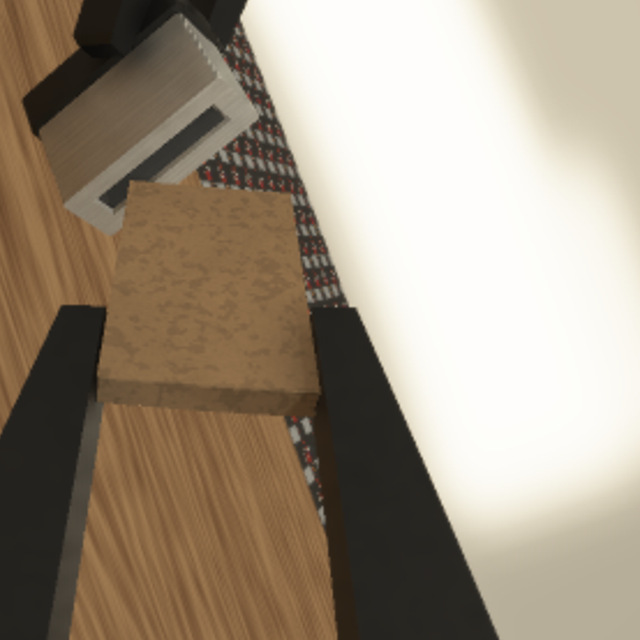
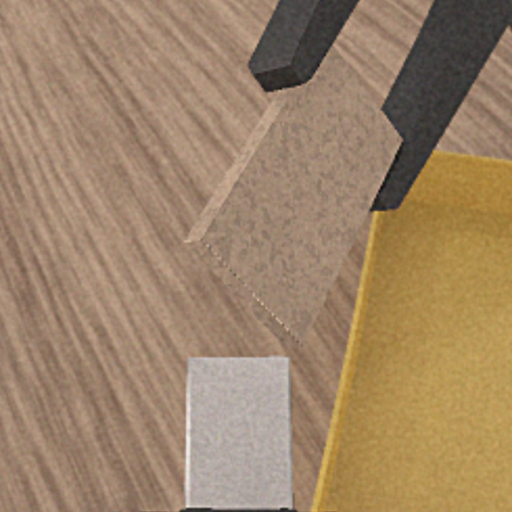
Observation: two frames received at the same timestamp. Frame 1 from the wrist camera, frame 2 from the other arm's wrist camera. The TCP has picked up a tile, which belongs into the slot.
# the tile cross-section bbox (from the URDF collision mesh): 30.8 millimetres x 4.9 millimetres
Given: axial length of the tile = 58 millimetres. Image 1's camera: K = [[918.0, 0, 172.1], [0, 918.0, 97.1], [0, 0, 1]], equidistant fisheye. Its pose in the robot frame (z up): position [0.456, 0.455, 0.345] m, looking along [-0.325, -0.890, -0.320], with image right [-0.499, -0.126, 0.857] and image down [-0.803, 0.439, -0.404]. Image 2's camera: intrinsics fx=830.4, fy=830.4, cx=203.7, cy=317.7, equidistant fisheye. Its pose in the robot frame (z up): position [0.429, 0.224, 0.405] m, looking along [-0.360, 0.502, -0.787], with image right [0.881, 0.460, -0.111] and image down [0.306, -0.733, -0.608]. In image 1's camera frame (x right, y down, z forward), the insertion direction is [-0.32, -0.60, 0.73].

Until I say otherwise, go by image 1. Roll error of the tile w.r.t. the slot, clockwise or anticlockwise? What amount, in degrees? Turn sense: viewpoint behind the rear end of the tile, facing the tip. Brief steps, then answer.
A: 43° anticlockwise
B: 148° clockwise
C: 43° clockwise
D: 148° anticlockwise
Across its tip, its midline runs from (129, 191) to (288, 203)
Matched to the slot, that would run from (148, 239) to (273, 153)
So it's rolled about 43° clockwise
=> C
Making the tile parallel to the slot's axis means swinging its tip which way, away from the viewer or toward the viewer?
toward
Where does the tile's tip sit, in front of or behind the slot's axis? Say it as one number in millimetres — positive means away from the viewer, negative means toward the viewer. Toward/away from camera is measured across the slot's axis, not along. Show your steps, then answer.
Image 1: tip at (209, 197), slot at (161, 161)
Image 2: tip at (245, 296), slot at (238, 395)
Let g be the gap along the axis, d the offset away from image 1's camera, and s the offset to the right in image 1
s ≈ 5.2 mm
In image 1 it looks 10.3 mm out along the axis: 0.72 g + 0.69 d - 0.01 s = 10.3
In image 2 it looks 18.1 mm out along the axis: 0.96 g - 0.09 d + 0.27 s = 18.1
Solving: g = 17.1 mm, d = -2.9 mm
=> -2.9
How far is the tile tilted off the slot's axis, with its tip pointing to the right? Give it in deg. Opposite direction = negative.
13
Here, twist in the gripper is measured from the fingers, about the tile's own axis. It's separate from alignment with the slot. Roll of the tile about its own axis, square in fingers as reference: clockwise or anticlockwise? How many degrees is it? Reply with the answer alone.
5° clockwise
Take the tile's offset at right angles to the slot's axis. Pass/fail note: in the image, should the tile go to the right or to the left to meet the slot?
To the left
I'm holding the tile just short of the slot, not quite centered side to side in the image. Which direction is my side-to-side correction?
Leftward.
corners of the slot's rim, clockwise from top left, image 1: (98, 200), (212, 107), (226, 120), (113, 211)
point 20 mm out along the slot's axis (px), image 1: (194, 228)
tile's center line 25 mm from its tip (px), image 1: (208, 269)
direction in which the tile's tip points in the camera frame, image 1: [0.04, -0.39, 0.92]
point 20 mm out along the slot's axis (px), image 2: (238, 294)
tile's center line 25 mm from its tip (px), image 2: (299, 197)
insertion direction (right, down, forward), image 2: [-0.01, 0.93, -0.38]
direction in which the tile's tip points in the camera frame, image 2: [-0.45, 0.79, -0.41]
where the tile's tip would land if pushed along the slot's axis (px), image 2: (245, 386)
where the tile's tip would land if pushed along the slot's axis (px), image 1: (180, 141)
